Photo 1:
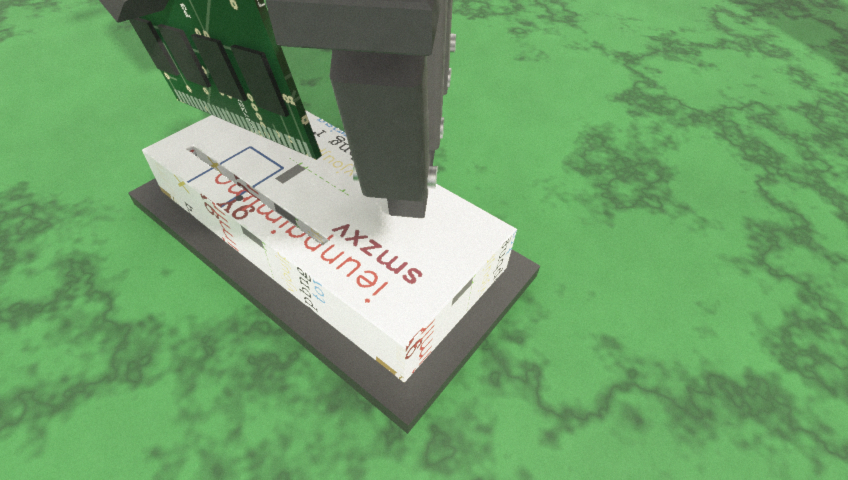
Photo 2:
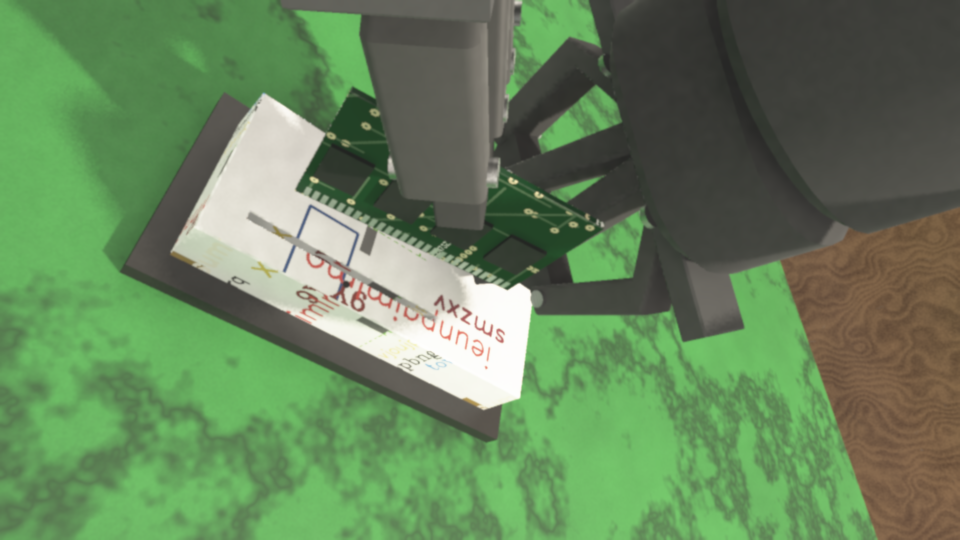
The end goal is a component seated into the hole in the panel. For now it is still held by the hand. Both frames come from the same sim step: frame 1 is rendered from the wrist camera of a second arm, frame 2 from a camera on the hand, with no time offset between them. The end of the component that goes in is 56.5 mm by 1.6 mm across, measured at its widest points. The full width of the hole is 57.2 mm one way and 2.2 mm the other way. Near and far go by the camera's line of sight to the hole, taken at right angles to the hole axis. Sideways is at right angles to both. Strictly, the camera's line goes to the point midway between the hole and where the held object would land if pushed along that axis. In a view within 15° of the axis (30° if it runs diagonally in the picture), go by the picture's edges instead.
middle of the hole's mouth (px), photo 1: (252, 190)
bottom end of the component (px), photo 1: (241, 125)
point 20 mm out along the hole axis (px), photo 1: (234, 129)
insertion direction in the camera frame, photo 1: [-0.05, 0.66, 0.75]
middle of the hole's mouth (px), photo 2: (350, 271)
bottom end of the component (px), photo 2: (407, 241)
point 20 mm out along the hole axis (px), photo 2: (393, 241)
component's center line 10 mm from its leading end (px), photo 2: (425, 224)
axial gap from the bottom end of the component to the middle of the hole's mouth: 22.2 mm
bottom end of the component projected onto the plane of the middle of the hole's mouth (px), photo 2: (359, 274)
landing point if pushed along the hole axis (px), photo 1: (260, 193)
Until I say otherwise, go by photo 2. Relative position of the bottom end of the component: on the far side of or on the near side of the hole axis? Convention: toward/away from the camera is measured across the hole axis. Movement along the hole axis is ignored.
far side
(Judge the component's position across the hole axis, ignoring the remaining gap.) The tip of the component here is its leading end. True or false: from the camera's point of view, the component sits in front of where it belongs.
False
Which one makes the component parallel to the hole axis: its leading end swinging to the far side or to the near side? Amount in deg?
10° to the near side
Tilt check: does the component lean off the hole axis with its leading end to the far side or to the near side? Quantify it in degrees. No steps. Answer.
10° to the far side
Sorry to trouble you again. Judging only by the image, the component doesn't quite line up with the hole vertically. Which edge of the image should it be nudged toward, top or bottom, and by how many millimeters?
Top, 2.0 mm
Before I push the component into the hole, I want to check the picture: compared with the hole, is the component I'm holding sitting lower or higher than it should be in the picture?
lower
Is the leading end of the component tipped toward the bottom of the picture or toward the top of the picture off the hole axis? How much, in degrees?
6° down
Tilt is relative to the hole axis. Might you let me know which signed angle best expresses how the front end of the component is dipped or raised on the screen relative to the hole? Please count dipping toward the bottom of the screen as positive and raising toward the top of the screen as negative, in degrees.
+6°
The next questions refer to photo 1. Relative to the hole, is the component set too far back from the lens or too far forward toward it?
Too far forward toward the lens, 2.1 mm.
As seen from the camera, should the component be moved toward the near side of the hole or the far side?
far
